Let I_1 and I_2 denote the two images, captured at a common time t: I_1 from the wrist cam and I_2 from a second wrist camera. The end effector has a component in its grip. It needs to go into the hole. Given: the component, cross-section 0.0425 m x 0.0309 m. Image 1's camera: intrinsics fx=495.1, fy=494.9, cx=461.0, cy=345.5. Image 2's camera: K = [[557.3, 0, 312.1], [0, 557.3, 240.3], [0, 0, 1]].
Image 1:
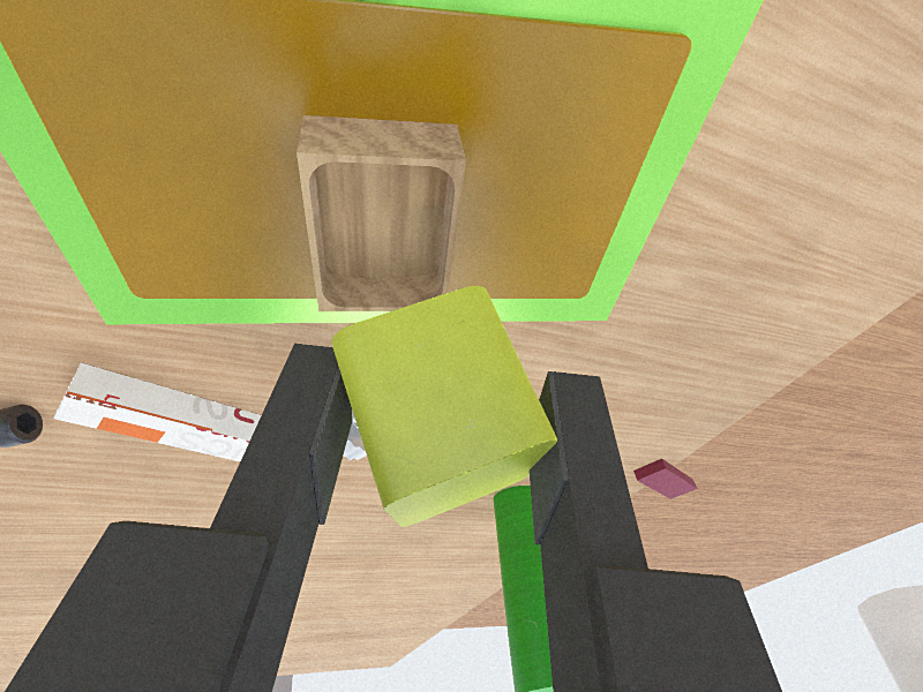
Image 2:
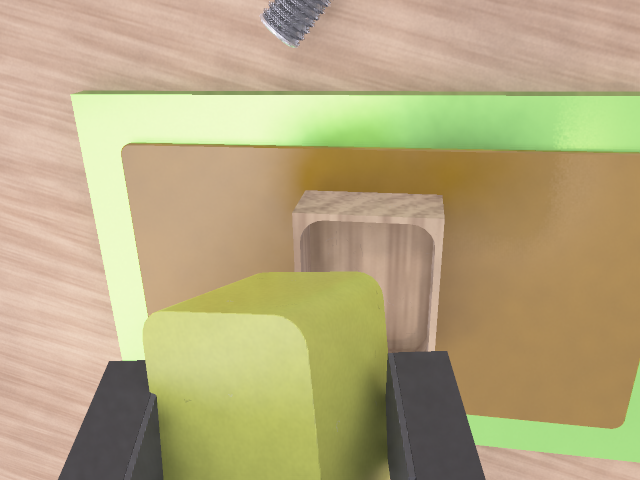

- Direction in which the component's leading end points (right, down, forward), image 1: [-0.36, -0.85, 0.38]

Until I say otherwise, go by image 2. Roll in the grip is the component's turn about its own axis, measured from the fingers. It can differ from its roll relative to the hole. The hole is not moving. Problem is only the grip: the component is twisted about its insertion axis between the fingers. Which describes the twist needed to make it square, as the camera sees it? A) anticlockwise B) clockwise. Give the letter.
B

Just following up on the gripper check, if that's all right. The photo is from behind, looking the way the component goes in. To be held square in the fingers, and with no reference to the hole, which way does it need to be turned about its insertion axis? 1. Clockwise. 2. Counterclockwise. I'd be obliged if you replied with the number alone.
1

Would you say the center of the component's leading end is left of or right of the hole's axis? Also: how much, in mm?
Left, 6.7 mm

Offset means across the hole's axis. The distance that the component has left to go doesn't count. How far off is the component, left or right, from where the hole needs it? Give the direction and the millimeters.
6.7 mm left
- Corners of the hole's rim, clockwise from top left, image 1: (305, 160), (457, 167), (440, 307), (324, 307)
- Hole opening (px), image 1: (383, 245)
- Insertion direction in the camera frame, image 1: [-0.12, -0.76, 0.64]
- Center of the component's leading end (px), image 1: (416, 352)
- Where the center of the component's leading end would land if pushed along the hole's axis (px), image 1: (408, 253)
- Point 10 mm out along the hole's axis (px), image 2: (361, 323)
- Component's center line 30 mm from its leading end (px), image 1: (467, 483)
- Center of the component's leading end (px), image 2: (318, 373)

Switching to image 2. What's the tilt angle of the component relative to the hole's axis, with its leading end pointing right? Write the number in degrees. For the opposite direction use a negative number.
+19

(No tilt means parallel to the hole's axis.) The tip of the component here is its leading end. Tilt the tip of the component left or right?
Left

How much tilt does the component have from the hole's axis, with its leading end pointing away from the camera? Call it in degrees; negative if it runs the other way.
+10

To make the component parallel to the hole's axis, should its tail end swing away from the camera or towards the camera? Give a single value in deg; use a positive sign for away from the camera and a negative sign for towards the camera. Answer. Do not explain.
+10
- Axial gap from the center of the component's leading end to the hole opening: 34.1 mm

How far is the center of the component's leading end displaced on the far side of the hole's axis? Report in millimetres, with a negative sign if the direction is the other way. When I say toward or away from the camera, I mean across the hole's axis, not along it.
-1.2

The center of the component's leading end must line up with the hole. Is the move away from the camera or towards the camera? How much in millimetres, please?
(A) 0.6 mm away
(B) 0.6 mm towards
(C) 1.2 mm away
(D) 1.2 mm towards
C
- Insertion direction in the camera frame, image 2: [0.18, -0.40, 0.90]

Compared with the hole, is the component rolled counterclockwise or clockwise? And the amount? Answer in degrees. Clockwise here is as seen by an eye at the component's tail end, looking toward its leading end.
Counterclockwise, 9°
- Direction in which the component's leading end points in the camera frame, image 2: [0.45, -0.15, 0.88]
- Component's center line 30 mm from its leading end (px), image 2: (235, 441)
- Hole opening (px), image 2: (365, 302)
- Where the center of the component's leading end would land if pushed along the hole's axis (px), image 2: (340, 293)
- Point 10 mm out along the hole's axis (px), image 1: (384, 270)
